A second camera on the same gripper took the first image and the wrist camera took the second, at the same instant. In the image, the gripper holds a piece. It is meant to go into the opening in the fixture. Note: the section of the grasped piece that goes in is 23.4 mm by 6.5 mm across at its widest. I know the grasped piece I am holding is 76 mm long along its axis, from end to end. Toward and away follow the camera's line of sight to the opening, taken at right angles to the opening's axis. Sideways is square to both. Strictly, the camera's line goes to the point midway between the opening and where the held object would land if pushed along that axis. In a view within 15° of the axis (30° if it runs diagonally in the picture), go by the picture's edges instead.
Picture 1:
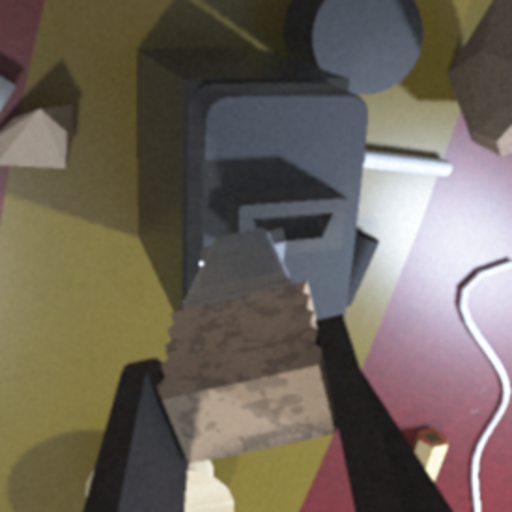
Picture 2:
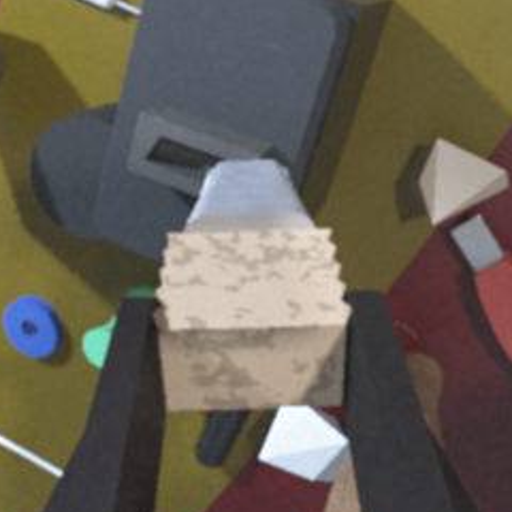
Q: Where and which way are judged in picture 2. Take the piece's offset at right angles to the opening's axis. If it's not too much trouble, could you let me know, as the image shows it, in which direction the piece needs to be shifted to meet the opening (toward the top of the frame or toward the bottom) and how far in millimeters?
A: Toward the top of the frame, 2 mm
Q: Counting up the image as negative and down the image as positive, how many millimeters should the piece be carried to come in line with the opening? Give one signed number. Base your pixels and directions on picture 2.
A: -2 mm
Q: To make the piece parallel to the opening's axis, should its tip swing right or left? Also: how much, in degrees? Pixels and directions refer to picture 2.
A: Right, 17°
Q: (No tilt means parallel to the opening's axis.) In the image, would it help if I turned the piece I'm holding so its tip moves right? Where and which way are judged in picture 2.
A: Yes
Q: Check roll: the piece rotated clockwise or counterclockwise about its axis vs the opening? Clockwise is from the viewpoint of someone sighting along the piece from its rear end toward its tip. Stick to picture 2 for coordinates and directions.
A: Counterclockwise
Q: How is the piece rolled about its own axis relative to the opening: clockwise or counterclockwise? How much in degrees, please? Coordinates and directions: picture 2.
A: Counterclockwise, 17°
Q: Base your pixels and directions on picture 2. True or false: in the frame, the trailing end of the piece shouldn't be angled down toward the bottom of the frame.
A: True
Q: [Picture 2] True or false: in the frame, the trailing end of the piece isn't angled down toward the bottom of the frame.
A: False
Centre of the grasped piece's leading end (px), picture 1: [245, 247]
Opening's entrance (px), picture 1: [293, 228]
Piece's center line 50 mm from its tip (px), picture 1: [248, 340]
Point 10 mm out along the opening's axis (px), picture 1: [307, 241]
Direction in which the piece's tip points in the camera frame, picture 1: [-0.01, -0.44, 0.90]
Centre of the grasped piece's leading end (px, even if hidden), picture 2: [248, 179]
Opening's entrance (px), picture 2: [191, 162]
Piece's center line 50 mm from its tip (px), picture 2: [250, 282]
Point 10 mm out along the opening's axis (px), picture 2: [176, 172]
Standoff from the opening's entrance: 4 mm
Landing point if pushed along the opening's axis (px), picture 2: [253, 175]
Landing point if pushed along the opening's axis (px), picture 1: [239, 241]
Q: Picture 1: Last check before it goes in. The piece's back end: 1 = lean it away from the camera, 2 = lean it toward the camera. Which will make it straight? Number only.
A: 1
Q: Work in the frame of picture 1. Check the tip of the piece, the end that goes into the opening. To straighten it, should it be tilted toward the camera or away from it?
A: Toward the camera
